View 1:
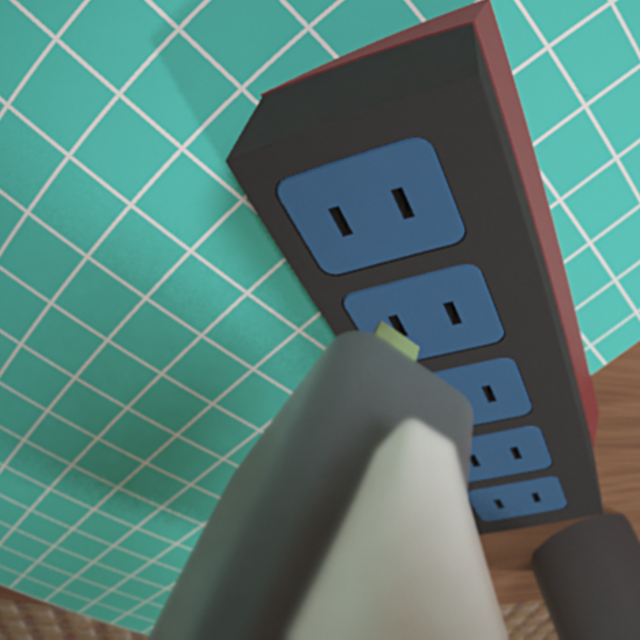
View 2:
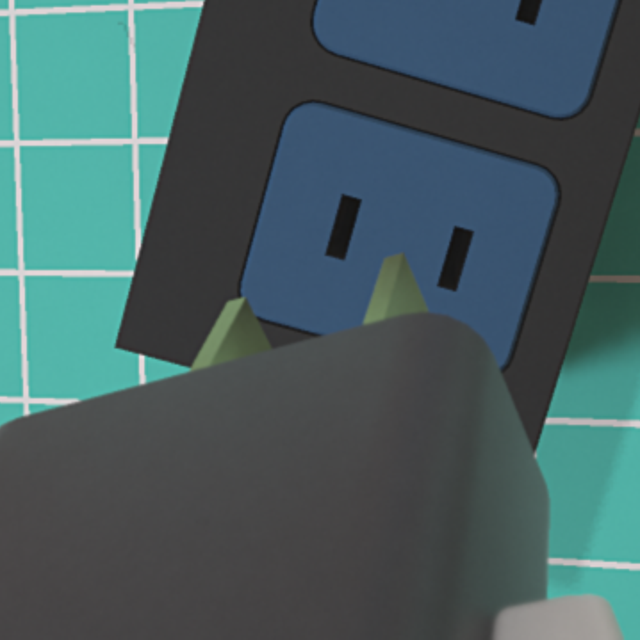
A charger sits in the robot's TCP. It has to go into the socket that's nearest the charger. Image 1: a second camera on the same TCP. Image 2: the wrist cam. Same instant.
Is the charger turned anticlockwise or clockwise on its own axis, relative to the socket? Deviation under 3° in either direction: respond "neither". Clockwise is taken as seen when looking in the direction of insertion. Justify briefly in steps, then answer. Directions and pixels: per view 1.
Across its leading end, its midline runs from [353, 354] to [390, 379]
Matched to the socket, that would run from [363, 347] to [379, 385]
So it's rolled about 35° anticlockwise
So: Anticlockwise
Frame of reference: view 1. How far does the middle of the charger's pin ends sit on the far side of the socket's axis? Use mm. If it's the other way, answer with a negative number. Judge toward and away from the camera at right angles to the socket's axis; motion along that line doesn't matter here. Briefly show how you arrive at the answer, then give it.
Leading end at [371, 367], socket at [371, 212]
Gap along the axis ≈ 38.4 mm
Pushed straight in, it lands at [389, 207]
Its miss has a component of 7.5 px nearer to the camera
Scale that way ≈ 4.35 px/mm
Offset = 7.5 / 4.35 = 1.7 mm
So: -1.7
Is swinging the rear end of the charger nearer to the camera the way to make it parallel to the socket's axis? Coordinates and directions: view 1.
No
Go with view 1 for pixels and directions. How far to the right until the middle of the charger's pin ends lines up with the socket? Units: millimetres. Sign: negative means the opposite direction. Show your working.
Leading end at [371, 367], socket at [371, 212]
Gap along the axis ≈ 38.4 mm
Pushed straight in, it lands at [389, 207]
Its miss has a component of 17.4 px to the right
Scale that way ≈ 5.34 px/mm
Offset = 17.4 / 5.34 = 3.3 mm
So: -3.3
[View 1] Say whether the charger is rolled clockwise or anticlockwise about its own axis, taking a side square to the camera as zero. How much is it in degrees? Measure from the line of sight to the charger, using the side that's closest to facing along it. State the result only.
17° clockwise
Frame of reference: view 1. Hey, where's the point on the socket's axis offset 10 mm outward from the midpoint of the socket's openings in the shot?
[366, 245]
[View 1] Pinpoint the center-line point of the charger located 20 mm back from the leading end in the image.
[338, 458]
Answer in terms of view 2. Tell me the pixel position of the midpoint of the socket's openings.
[399, 243]
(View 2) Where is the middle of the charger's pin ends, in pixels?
[331, 310]
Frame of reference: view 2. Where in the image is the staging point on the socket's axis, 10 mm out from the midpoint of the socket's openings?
[395, 258]
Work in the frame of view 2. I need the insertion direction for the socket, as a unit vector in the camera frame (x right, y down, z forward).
[-0.04, -0.13, 0.99]
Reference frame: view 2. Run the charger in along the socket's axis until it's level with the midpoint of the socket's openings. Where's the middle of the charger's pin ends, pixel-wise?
[367, 233]
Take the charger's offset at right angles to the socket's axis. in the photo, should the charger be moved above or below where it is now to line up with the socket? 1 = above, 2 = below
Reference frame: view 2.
2
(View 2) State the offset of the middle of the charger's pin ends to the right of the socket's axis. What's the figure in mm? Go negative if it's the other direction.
-3.5
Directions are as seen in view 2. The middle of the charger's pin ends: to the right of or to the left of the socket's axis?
Left
